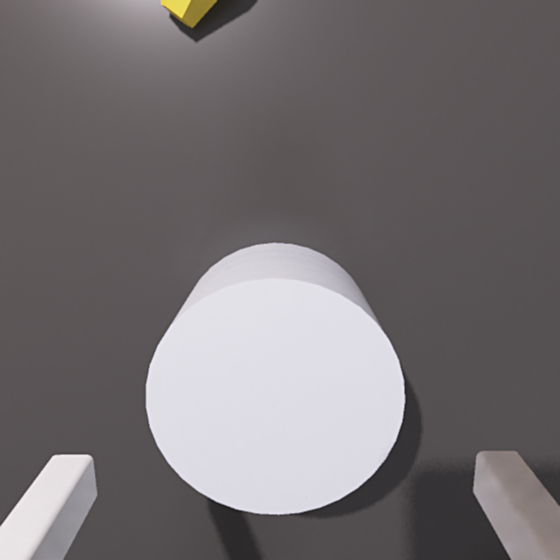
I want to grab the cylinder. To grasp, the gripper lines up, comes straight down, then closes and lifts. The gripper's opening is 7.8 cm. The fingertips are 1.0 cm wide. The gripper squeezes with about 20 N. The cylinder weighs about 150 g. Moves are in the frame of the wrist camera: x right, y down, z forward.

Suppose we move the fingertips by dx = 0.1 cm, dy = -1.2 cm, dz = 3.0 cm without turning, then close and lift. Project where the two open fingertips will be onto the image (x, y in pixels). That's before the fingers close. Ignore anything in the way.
(141, 386) and (436, 383)

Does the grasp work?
Yes

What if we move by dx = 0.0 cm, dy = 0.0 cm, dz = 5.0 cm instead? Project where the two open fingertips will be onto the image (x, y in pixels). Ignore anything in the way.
(157, 411) and (412, 409)
